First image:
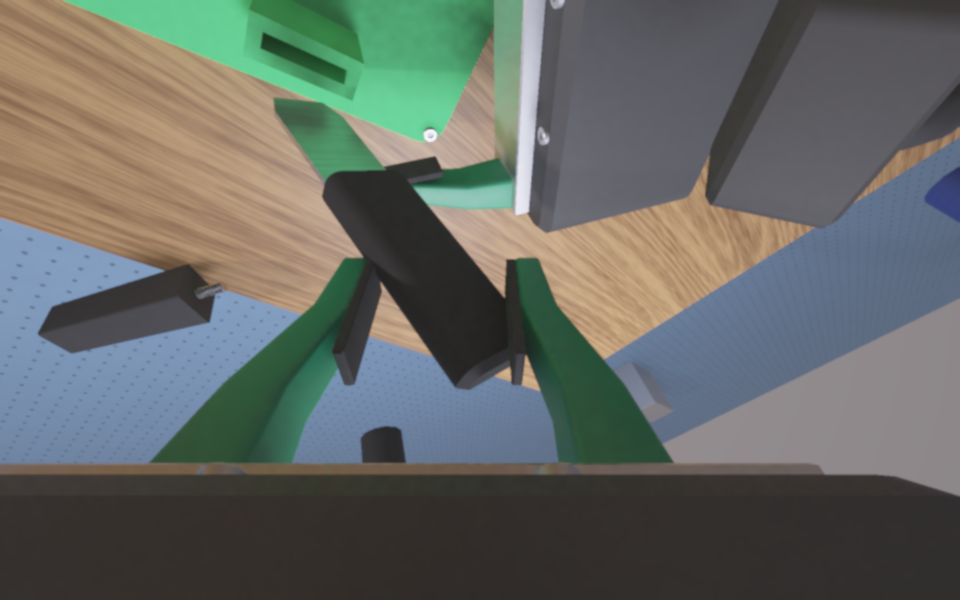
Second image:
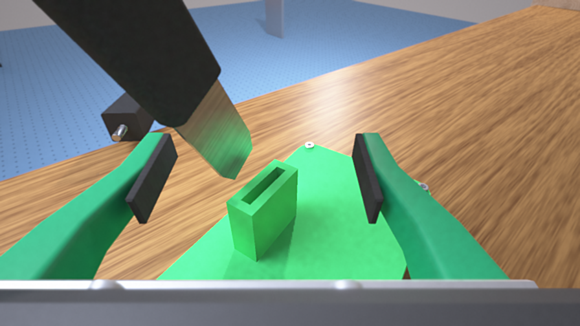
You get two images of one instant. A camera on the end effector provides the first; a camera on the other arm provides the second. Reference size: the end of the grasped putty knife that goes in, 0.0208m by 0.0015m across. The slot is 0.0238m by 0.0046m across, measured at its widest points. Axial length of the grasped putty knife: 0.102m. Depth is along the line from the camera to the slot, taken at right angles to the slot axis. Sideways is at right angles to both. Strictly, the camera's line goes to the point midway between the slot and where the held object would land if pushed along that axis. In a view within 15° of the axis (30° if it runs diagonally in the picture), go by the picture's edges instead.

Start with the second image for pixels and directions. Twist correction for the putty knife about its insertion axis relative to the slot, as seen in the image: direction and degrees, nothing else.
clockwise 5°
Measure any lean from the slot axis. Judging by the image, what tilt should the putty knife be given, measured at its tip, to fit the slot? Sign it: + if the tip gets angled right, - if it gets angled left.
-17°
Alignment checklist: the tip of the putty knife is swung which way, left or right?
right
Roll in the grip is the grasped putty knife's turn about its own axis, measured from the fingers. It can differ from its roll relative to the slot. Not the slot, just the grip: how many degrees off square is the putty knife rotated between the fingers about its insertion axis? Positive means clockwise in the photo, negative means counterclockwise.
33°
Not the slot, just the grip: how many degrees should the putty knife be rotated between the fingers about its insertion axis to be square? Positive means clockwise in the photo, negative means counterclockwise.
-33°
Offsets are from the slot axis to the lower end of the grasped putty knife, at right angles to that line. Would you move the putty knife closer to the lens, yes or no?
Yes
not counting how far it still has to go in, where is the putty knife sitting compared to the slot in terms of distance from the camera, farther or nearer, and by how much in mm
farther, 6.6 mm
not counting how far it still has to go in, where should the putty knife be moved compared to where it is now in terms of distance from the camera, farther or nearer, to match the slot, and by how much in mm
nearer, 6.6 mm
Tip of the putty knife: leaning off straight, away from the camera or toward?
Away
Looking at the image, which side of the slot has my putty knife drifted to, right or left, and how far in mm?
Left, 7.7 mm
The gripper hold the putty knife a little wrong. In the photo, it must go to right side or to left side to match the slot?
Right side
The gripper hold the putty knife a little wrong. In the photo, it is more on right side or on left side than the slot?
Left side
